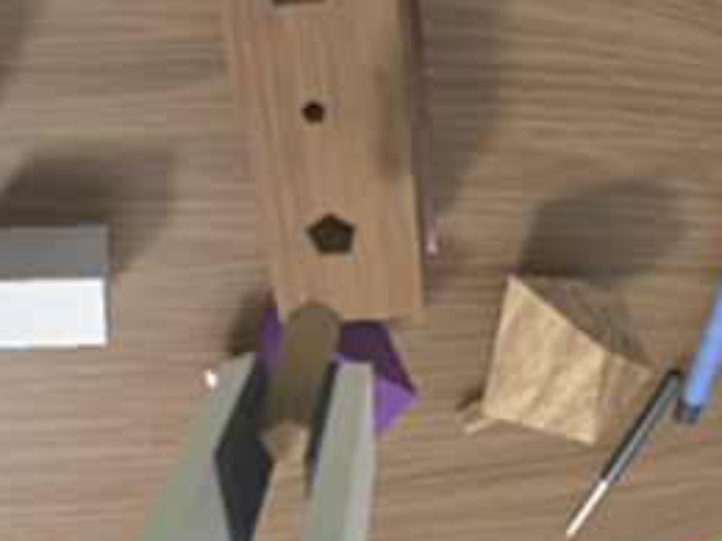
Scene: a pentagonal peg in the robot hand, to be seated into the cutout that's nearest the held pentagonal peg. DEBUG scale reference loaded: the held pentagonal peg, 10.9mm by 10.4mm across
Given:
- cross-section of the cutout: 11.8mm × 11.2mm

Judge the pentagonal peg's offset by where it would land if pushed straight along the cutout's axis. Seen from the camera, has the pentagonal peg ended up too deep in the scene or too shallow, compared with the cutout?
Too shallow
